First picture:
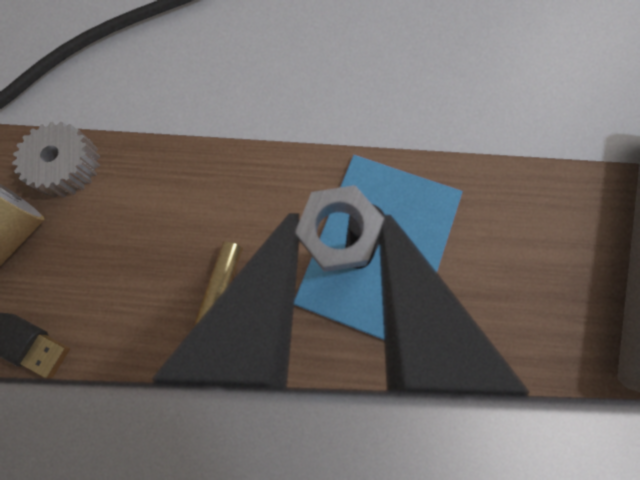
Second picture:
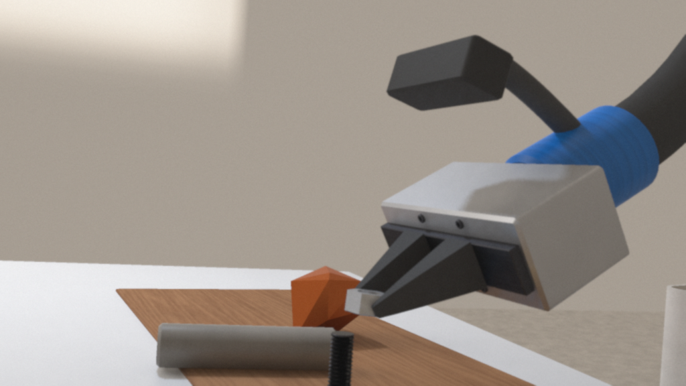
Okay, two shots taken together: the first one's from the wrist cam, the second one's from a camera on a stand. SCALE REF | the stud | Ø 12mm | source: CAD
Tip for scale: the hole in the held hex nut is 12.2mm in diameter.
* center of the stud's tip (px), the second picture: (342, 333)
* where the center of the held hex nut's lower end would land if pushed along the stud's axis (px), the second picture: (365, 336)
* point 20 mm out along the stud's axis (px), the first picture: (374, 195)
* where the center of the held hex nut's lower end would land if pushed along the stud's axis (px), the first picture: (338, 245)
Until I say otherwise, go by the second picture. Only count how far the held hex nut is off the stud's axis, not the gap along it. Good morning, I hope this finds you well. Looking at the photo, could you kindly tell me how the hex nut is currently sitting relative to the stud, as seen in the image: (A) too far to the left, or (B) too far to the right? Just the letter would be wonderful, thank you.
B
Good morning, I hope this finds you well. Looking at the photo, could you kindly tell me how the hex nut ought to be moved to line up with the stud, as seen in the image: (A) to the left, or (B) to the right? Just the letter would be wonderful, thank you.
A
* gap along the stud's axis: 11.3 mm
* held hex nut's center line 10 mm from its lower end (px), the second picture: (369, 292)
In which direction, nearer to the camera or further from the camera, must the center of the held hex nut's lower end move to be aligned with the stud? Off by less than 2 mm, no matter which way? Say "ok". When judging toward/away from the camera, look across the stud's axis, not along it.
further
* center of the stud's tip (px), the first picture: (367, 220)
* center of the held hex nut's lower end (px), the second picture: (366, 313)
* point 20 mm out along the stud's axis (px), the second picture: (345, 292)
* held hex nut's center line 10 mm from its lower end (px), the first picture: (339, 225)
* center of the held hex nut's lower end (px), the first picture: (339, 234)
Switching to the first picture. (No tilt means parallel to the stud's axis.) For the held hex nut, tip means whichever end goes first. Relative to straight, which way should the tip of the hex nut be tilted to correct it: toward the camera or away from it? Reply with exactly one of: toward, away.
toward
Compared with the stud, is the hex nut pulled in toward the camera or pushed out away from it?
Pulled in
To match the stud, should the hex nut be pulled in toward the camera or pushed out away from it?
Pushed out
